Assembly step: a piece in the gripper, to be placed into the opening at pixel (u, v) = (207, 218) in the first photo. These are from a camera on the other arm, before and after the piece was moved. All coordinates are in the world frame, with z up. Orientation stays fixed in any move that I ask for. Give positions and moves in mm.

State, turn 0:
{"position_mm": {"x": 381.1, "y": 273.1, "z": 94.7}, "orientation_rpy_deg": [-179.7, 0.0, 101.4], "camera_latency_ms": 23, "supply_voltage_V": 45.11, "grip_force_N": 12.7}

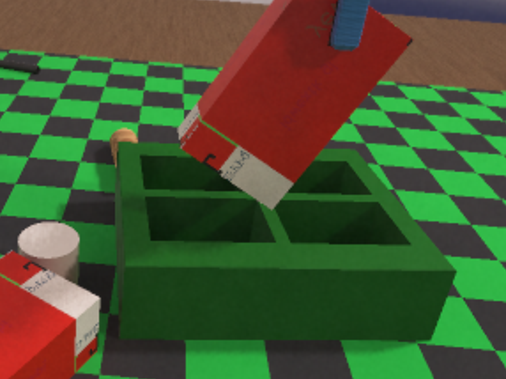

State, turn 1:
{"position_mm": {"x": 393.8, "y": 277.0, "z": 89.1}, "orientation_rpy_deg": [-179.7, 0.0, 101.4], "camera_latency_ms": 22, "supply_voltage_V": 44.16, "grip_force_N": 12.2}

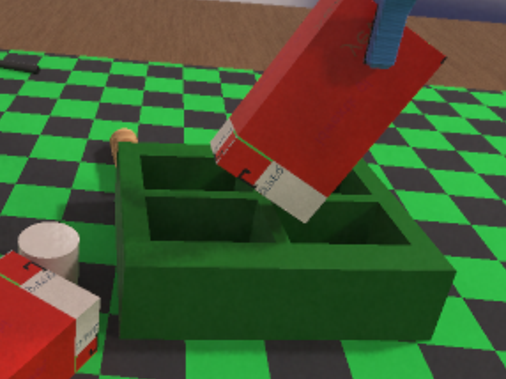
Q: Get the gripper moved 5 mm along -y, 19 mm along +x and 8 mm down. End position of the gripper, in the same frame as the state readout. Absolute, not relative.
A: {"x": 412.8, "y": 272.0, "z": 81.1}
